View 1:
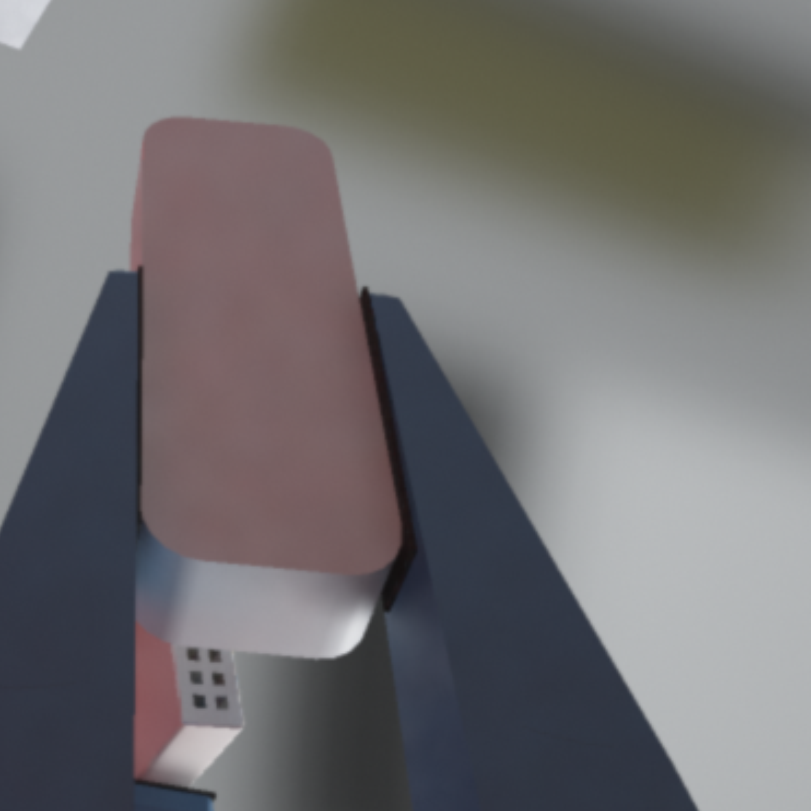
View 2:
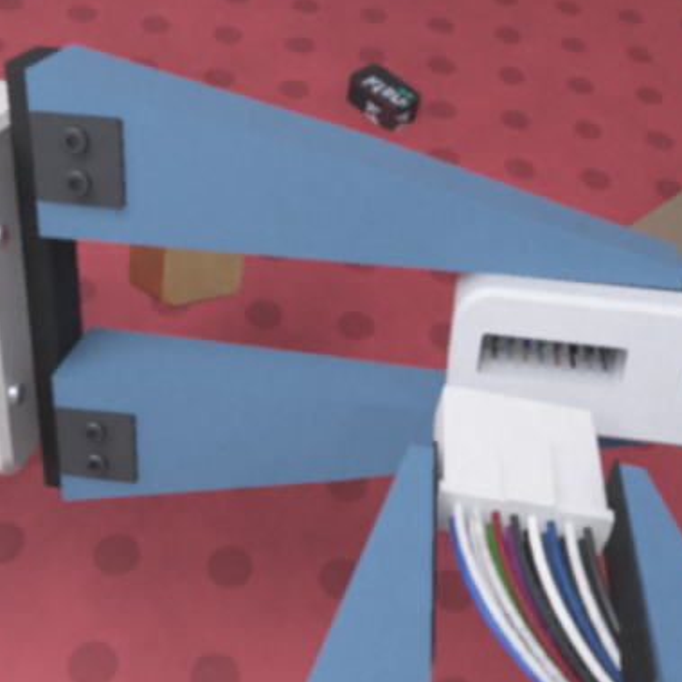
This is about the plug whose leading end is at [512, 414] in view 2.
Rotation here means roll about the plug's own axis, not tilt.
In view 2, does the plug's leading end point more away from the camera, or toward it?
Away
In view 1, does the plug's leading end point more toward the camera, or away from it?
Toward
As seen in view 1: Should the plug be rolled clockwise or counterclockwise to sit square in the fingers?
Clockwise
